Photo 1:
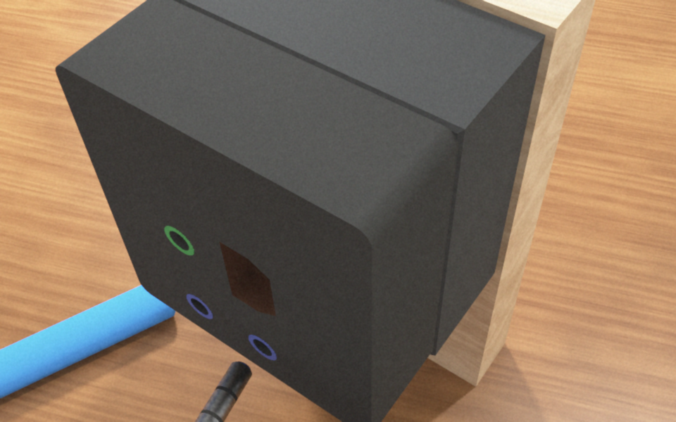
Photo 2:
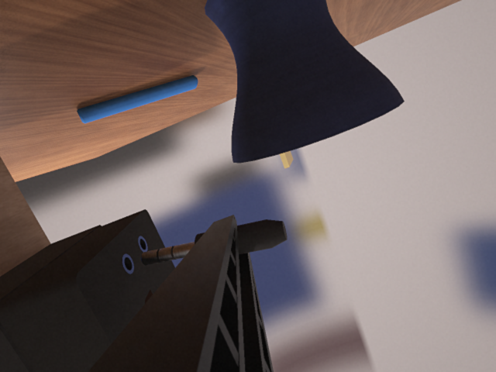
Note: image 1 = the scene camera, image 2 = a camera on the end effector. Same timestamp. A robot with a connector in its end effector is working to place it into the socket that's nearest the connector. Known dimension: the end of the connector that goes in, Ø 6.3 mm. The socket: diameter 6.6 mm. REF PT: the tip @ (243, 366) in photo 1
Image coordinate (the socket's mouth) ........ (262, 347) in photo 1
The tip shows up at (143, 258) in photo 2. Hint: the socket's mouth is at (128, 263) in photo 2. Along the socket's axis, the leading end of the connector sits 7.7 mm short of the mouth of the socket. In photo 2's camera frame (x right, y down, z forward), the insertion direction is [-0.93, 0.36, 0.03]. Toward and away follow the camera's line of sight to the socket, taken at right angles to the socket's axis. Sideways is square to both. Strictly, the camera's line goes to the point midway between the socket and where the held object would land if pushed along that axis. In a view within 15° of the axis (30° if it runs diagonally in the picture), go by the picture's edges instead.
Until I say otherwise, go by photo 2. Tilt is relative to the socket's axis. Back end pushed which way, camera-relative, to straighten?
Away from the camera.

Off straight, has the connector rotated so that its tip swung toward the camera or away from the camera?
Away from the camera

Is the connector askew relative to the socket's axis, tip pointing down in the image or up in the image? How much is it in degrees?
up, 8.5°

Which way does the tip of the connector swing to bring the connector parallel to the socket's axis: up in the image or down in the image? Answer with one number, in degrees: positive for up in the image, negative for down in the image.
-8.5

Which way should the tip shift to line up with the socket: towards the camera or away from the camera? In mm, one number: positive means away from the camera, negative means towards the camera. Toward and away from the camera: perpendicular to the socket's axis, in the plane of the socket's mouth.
-0.5

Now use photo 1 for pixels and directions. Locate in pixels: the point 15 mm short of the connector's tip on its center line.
(215, 412)

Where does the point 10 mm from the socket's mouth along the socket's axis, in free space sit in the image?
(238, 374)

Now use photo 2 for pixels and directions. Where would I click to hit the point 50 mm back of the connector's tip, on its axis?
(241, 239)

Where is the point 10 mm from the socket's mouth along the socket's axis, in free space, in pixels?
(147, 256)

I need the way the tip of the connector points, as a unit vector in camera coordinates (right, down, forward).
[-0.95, 0.23, 0.21]

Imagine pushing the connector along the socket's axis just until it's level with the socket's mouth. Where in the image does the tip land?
(129, 264)

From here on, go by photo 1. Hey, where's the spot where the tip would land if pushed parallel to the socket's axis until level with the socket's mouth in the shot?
(261, 345)
